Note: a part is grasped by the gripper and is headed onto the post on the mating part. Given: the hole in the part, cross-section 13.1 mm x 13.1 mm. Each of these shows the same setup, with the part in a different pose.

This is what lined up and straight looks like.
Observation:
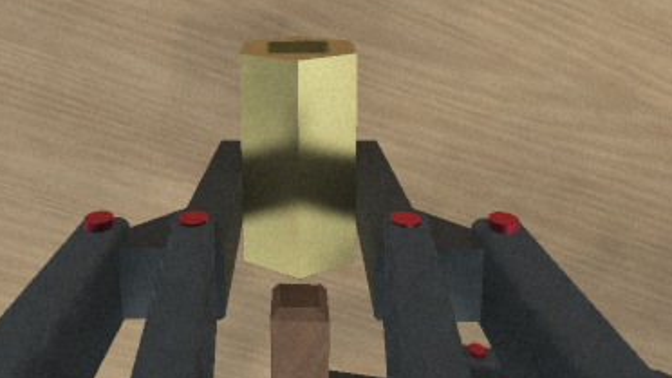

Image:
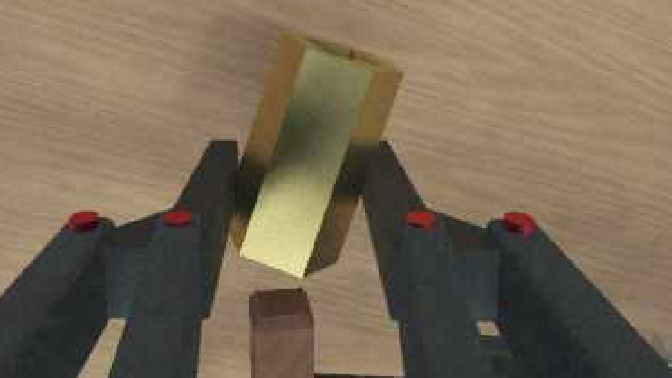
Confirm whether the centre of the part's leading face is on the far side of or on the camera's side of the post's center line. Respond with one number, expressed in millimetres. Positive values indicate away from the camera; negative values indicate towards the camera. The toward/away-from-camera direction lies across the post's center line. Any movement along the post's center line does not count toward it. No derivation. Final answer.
7
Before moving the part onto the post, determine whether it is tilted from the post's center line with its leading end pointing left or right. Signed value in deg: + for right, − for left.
-18
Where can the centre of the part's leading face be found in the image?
(278, 242)

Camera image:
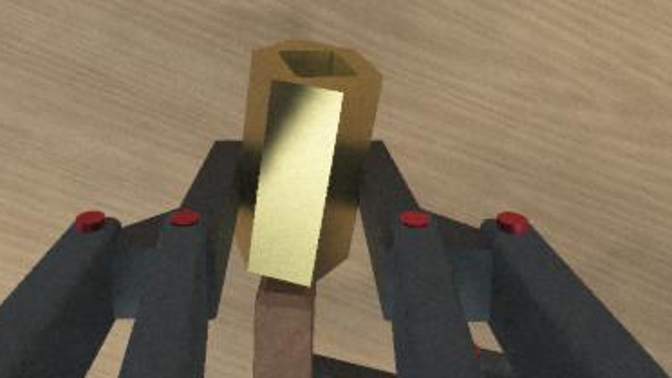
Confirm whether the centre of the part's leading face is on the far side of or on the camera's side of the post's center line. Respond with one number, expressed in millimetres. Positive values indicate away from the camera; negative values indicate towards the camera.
2
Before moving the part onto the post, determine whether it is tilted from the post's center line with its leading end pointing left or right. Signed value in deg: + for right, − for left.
-5
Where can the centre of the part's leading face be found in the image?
(289, 244)

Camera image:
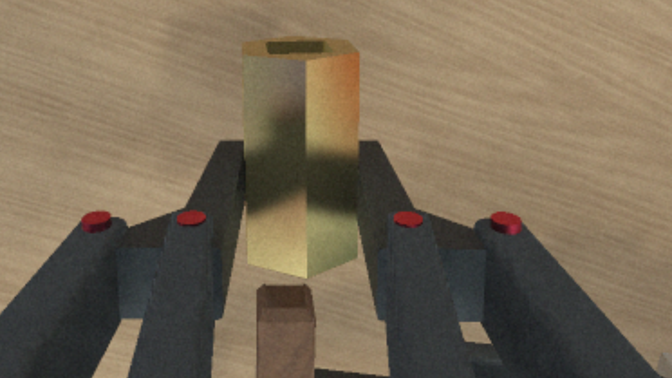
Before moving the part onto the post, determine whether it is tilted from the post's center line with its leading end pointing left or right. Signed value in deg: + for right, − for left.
2
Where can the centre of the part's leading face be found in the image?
(299, 246)

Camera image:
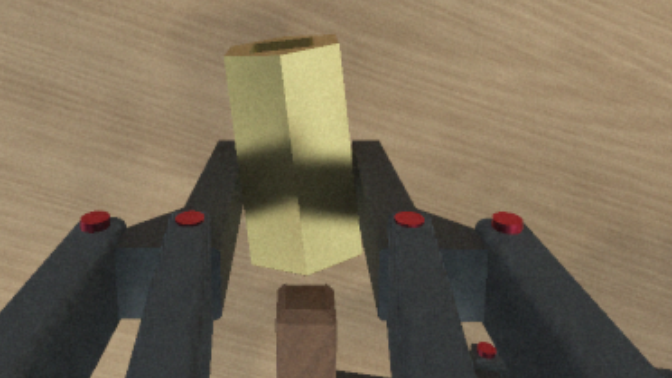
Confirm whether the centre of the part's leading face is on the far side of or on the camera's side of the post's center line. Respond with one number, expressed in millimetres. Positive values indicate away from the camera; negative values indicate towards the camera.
3
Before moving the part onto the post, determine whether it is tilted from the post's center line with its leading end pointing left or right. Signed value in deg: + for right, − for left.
6
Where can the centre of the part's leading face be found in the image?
(306, 245)

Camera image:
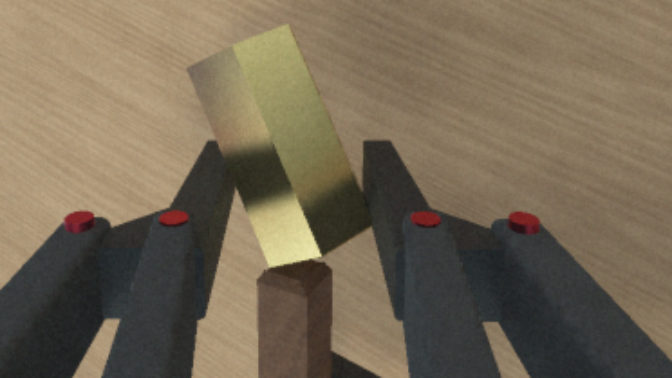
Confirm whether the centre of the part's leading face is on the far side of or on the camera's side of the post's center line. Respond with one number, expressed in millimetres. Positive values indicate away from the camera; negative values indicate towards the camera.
-2
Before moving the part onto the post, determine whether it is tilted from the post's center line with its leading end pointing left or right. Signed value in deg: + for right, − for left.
23
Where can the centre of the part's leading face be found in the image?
(322, 237)

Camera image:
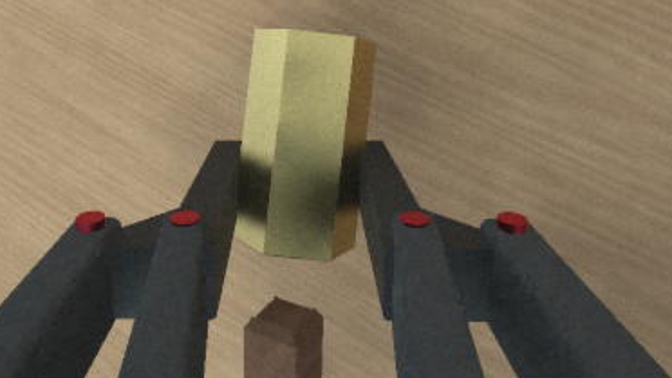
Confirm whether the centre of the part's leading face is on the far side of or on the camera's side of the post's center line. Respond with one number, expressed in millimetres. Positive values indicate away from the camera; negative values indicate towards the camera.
5
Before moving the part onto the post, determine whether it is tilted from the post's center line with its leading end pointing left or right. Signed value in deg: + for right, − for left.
-6
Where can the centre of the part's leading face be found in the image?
(293, 242)

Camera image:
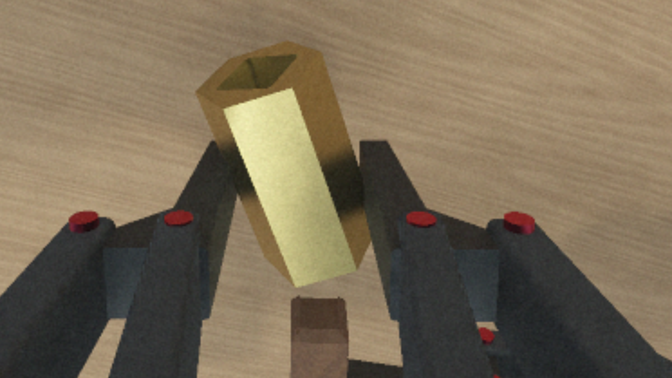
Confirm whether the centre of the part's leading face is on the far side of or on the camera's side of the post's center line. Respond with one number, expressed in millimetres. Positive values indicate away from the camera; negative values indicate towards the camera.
6
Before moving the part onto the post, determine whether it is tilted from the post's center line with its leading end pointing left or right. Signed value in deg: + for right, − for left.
18
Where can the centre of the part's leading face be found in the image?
(321, 242)
